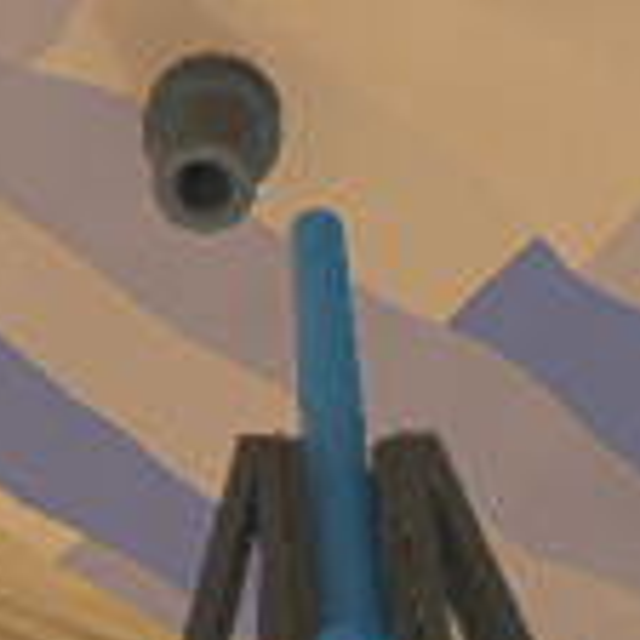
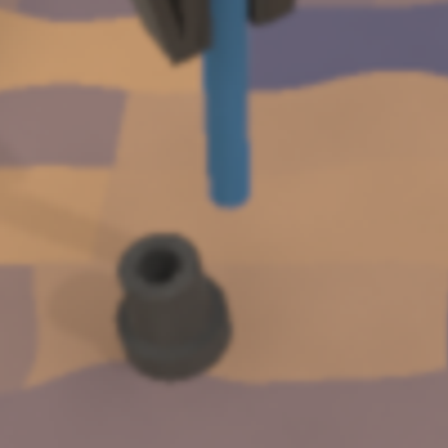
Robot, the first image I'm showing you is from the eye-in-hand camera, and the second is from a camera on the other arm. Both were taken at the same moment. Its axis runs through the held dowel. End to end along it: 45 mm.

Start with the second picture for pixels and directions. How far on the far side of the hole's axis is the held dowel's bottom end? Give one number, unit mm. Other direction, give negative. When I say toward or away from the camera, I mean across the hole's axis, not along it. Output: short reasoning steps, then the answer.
The second picture: tip at [229, 192], hole at [158, 263]
The first picture: tip at [316, 230], hole at [203, 188]
Let g be the gap along the axis, d the offset away from the second picture's camera, and s the offset to the right in the second picture
s ≈ 10.2 mm
In the second picture it looks 5.9 mm out along the axis: 0.62 g + 0.78 d - 0.03 s = 5.9
In the first picture it looks 2.3 mm out along the axis: 0.5 g - 0.84 d + 0.18 s = 2.3
Solving: g = 6.1 mm, d = 3.1 mm
Answer: 3.1

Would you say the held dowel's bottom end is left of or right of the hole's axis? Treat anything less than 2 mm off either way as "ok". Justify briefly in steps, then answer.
Tip at [229, 192], hole at [158, 263]
Gap along the axis ≈ 6.1 mm
Pushed straight in, it lands at [235, 223]
Its miss has a component of 84.7 px right
Scale that way ≈ 8.28 px/mm
Offset = 84.7 / 8.28 = 10.2 mm
Answer: Right

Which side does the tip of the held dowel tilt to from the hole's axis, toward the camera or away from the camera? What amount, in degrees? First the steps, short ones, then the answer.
If it were straight, the held dowel would be seen about 40° from end-on
It's seen about 36° from end-on
Its tail end leans 40 - 36 = 4° toward the camera, so its tip points away from the camera
Answer: Away, 4°

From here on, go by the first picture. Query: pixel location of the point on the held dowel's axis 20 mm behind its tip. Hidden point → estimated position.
[328, 384]

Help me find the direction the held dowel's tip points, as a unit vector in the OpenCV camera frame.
[-0.01, -0.44, 0.90]

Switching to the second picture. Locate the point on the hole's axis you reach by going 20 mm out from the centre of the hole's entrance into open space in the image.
[129, 156]

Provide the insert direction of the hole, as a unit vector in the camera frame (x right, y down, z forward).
[0.05, 0.67, 0.74]

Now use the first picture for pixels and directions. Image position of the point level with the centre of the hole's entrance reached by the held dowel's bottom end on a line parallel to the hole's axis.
[316, 197]
